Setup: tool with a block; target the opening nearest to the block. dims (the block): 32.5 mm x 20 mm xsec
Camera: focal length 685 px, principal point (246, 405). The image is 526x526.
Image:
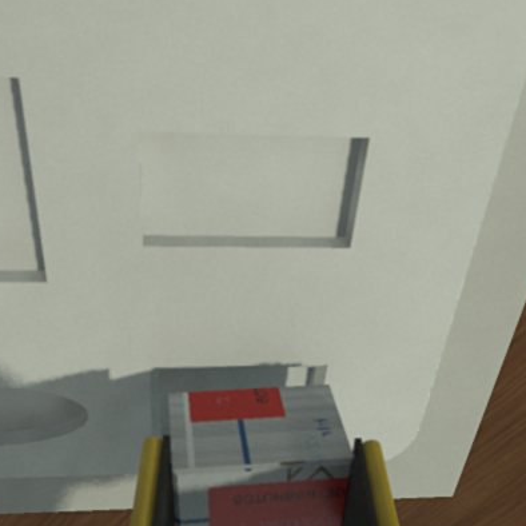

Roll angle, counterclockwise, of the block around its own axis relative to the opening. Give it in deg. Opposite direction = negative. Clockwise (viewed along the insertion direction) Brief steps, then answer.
Across its leading end, its midline runs from (174, 428) to (320, 419)
Matched to the opening, that would run from (174, 425) to (319, 421)
So it's rolled about 2° counterclockwise
=> 2
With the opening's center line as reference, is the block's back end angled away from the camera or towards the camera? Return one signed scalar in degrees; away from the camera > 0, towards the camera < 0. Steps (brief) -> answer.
If it were straight, the block would be seen about 42° from end-on
It's seen about 42° from end-on
Its back end leans 42 - 42 = 0°
=> 0
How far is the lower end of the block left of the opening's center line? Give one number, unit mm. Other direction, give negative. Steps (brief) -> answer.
Leading end at (248, 423), opening at (236, 411)
Gap along the axis ≈ 8.5 mm
Pushed straight in, it lands at (244, 398)
Its miss has a component of 9.2 px right
Scale that way ≈ 4.5 px/mm
Offset = 9.2 / 4.5 = 2.0 mm
=> -2.0
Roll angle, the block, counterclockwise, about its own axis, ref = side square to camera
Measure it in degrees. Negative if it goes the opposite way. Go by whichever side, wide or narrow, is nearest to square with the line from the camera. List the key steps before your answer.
Across its leading end, its midline runs from (174, 428) to (320, 419)
Square to the camera, that would run from (176, 436) to (320, 410)
So it's rolled about 9° clockwise
=> -9
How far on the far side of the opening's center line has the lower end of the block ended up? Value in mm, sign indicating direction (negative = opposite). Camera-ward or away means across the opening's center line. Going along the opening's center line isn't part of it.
-3.6
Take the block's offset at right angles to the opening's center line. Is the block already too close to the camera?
Yes
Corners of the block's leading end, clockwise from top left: (172, 393), (324, 385), (316, 450), (176, 459)
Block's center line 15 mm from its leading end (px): (257, 474)
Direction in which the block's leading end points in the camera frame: [-0.12, -0.63, 0.76]
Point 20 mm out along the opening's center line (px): (246, 476)
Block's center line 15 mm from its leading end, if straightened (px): (256, 474)
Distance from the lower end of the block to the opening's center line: 4.1 mm
